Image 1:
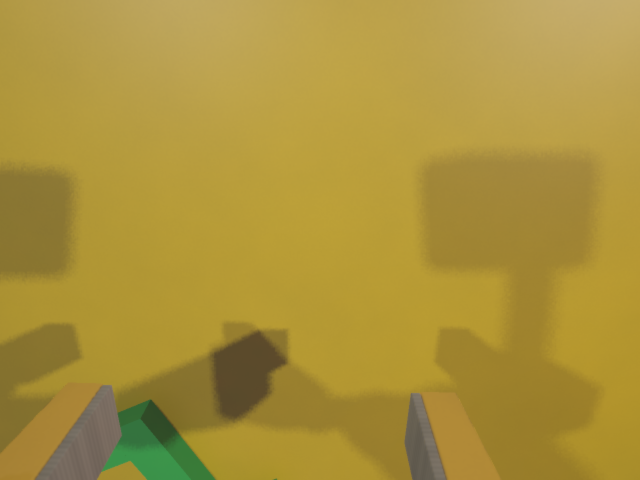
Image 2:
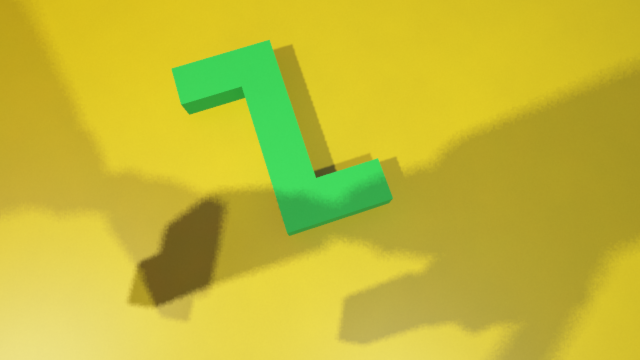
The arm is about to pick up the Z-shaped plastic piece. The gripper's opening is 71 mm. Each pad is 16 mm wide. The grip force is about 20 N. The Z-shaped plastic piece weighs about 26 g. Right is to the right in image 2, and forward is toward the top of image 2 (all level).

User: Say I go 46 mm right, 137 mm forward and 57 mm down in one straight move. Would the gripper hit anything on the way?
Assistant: No.
